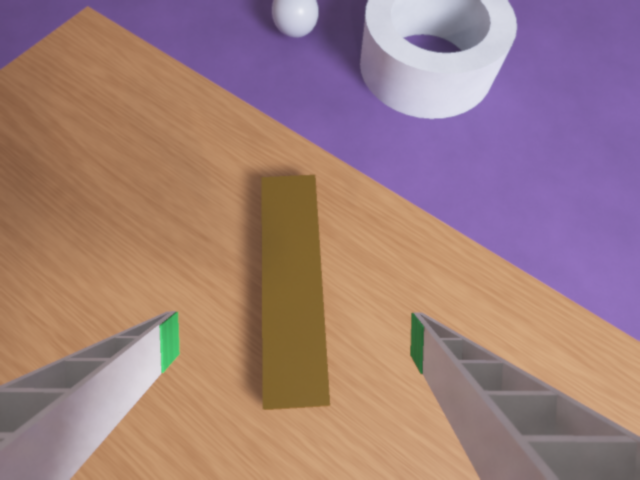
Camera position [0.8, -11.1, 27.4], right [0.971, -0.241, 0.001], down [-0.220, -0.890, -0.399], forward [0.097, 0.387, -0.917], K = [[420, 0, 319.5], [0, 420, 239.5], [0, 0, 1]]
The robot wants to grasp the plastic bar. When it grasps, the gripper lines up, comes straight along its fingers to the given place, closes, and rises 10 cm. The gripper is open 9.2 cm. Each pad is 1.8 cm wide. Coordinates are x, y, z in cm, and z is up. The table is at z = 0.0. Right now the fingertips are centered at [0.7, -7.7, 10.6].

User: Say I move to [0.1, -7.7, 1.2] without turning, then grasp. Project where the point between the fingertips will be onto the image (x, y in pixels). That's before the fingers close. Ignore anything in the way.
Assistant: [294, 365]

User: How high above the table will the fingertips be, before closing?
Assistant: 1.2 cm

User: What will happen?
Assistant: It's held firmly, and lifts cleanly.
